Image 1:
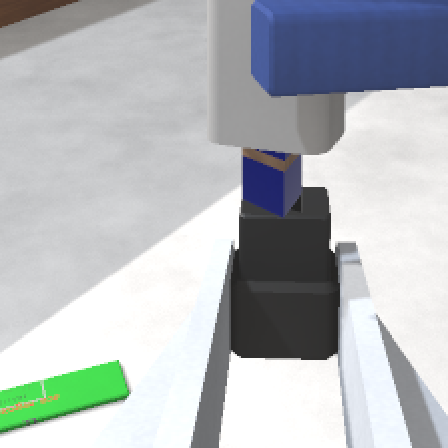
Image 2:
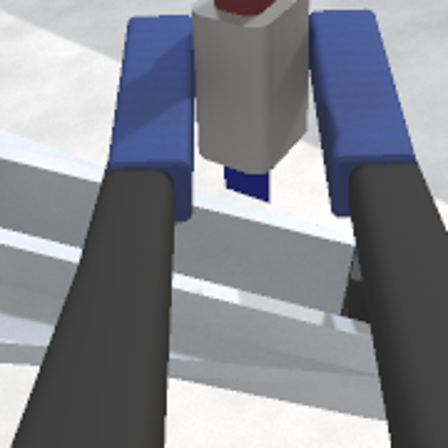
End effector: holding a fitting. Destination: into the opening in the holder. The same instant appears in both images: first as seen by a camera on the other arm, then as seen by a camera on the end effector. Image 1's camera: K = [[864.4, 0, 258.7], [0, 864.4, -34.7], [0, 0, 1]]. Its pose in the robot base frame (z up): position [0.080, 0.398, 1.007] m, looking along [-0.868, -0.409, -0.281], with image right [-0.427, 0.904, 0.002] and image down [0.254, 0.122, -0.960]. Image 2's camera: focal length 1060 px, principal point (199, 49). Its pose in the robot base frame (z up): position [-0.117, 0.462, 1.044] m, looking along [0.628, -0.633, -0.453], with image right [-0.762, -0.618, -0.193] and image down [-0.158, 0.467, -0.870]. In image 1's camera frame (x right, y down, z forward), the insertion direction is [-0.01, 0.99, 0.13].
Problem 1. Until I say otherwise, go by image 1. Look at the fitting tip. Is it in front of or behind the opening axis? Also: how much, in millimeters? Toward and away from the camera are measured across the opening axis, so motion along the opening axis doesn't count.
23.6 mm in front
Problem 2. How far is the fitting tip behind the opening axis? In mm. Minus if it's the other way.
-23.6
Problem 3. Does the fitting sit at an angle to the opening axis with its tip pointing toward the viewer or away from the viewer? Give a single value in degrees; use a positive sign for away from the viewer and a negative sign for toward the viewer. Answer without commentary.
0
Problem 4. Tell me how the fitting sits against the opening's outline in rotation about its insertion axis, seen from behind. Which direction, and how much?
Clockwise, 17 degrees
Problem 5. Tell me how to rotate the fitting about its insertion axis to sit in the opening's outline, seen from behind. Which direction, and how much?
Counterclockwise, 17 degrees
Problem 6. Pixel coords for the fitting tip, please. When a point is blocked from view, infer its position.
(275, 203)
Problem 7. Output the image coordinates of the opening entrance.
(285, 199)
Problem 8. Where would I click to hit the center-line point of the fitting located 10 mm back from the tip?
(276, 133)
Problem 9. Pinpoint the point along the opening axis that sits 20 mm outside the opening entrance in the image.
(286, 82)
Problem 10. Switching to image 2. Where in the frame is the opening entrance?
(393, 256)
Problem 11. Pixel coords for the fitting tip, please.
(254, 188)
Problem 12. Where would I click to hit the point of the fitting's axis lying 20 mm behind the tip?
(253, 86)
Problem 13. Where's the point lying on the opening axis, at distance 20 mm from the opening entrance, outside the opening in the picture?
(400, 157)
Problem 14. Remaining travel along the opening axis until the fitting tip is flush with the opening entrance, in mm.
9.1 mm
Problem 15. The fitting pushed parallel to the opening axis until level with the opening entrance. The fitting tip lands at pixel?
(255, 230)
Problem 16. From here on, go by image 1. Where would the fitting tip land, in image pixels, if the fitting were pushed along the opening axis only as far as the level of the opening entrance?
(275, 266)
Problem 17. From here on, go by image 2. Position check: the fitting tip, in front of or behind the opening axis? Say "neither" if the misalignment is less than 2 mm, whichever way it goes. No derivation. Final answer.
behind
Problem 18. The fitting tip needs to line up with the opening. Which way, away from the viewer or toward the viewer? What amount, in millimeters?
4.9 mm toward
